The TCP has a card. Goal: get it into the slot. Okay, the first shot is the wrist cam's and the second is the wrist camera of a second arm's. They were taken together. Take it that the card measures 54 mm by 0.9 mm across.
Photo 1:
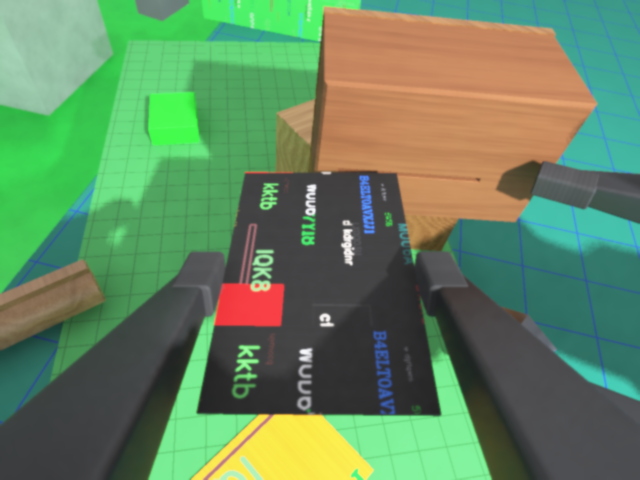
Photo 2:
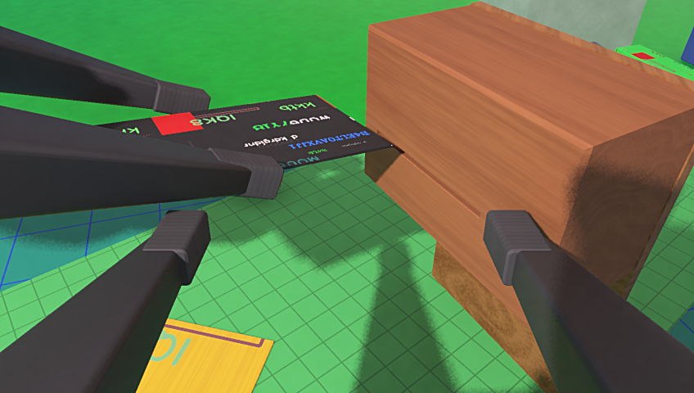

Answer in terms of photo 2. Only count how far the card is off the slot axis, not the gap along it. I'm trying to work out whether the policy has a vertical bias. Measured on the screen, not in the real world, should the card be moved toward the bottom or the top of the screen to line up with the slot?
Bottom

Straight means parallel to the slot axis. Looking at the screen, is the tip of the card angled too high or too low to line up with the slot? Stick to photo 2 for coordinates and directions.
Too low

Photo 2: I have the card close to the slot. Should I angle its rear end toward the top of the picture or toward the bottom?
Bottom

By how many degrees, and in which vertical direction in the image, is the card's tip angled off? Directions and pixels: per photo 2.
5° down

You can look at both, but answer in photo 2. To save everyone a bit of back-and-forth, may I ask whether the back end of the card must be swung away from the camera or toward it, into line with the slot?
Away

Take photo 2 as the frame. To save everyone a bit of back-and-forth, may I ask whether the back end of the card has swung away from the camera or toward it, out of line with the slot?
Toward

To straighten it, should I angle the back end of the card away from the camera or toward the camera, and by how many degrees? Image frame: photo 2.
Away from the camera, 3 degrees

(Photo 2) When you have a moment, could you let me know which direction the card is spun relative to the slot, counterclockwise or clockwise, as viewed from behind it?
Counterclockwise

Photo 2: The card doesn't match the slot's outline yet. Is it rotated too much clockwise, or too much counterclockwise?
It's rotated too much counterclockwise.

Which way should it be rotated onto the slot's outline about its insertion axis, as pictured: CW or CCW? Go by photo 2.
CW

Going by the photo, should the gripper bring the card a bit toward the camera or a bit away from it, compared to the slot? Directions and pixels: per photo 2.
A bit toward the camera, 25.1 mm.

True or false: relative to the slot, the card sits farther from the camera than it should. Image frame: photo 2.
True

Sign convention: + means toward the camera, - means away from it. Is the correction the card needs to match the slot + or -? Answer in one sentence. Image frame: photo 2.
The correction is +.
